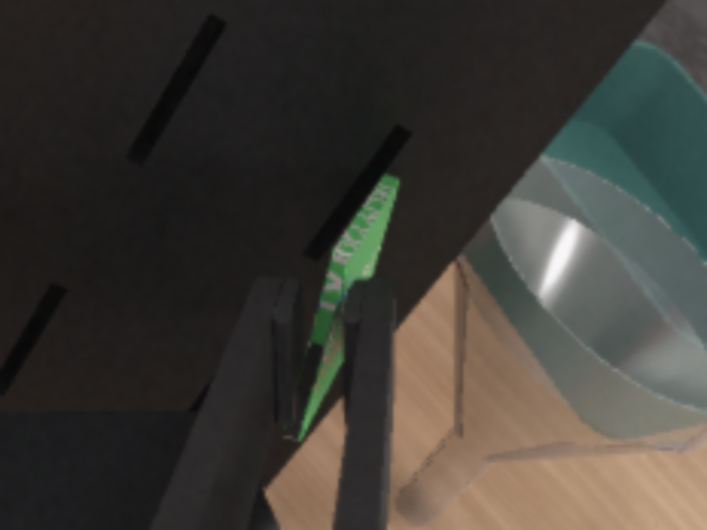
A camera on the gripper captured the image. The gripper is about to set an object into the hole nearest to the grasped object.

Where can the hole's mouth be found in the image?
(355, 195)
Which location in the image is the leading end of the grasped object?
(369, 258)
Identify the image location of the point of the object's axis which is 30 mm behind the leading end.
(319, 342)
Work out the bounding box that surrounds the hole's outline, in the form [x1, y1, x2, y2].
[301, 123, 413, 262]
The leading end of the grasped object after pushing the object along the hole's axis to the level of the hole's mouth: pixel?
(371, 245)
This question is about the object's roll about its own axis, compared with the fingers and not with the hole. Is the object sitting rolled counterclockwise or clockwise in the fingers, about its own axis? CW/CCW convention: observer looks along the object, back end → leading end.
Clockwise
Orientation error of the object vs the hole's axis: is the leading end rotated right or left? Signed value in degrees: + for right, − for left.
9
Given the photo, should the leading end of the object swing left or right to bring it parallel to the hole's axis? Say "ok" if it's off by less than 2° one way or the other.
Left
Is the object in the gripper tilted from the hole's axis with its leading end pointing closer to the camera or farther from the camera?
Farther
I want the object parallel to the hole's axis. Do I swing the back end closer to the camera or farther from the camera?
Farther
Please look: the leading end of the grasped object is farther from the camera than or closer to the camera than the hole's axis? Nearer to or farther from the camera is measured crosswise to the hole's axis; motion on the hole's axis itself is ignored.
Farther
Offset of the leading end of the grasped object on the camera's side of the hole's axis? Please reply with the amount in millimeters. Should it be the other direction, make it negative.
-7.5
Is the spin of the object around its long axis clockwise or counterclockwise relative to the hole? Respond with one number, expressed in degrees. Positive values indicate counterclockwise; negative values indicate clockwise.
19
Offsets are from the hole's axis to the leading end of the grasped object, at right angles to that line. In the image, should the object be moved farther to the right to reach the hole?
No
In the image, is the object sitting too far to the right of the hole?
Yes
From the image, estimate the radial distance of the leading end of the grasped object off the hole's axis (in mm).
8.0 mm
